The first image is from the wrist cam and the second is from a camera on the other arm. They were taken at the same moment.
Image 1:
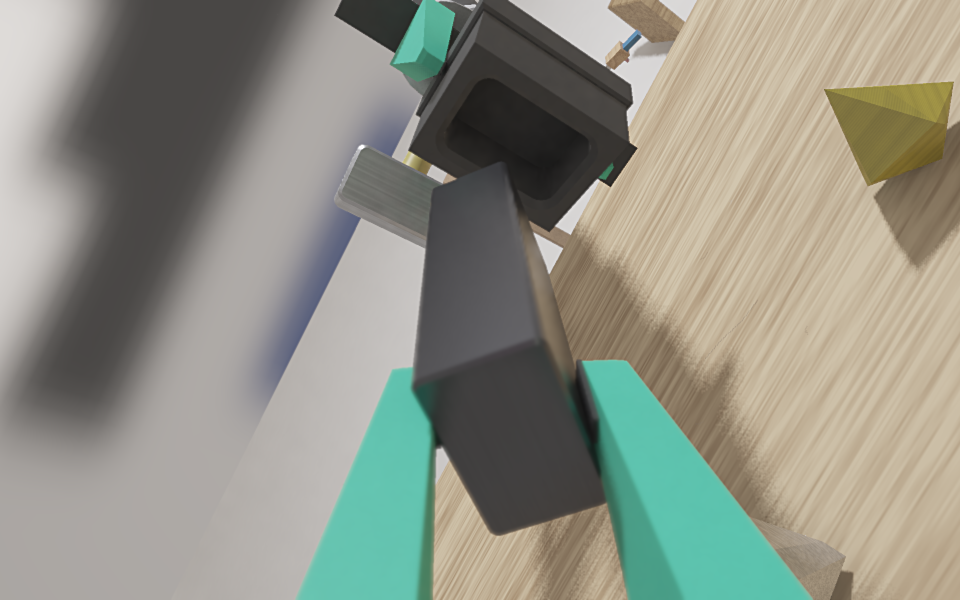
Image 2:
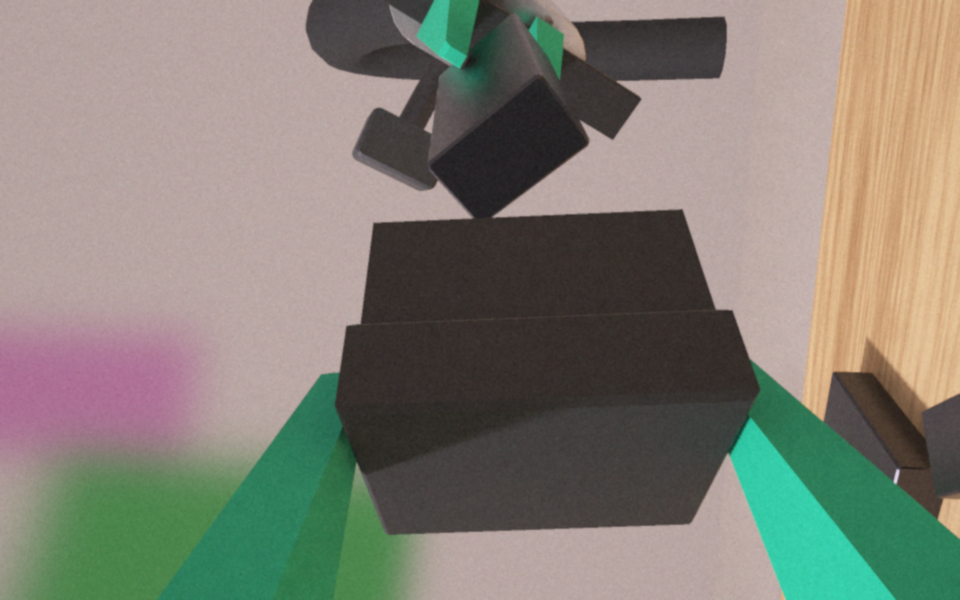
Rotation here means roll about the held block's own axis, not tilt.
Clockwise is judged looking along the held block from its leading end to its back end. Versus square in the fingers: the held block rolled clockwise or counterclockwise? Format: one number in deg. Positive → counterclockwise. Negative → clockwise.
-21
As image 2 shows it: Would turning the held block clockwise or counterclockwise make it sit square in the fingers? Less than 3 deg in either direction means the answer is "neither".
counterclockwise
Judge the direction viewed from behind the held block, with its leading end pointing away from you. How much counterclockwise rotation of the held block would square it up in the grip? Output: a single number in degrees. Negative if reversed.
-21
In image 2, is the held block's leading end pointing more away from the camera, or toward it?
toward
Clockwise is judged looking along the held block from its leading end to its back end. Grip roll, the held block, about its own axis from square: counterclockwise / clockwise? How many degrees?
clockwise, 21 deg
